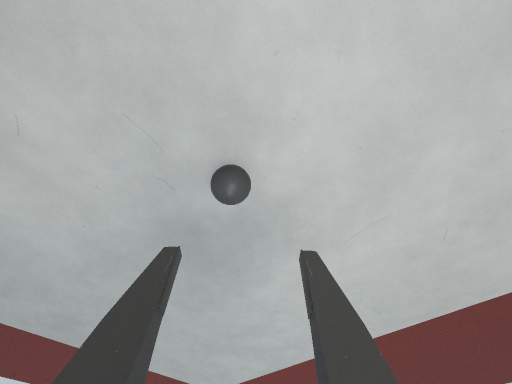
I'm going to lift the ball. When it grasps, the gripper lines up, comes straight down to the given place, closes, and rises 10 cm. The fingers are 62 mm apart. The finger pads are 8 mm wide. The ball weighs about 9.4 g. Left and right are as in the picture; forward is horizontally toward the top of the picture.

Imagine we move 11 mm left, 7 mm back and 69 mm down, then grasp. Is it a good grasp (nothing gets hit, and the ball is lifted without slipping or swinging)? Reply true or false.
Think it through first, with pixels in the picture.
Open fingertips: (190, 186) and (272, 188)
Their height above the table: 18 mm
Way in: clear.
The fingers overlap it by 13 mm from their tips.
Width at the pads: 29 mm
Once gripped, the pads press on it about 10° from head-on.
Weight: about 9.4 g
Center of mass: (230, 184), 1 mm horizontally from the middle of where it's gripped
The pads can hold that.
Answer: true

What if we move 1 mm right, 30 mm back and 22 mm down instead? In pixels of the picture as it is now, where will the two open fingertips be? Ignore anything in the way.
(198, 255) and (291, 258)

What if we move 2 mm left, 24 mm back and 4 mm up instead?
(183, 284) and (293, 287)
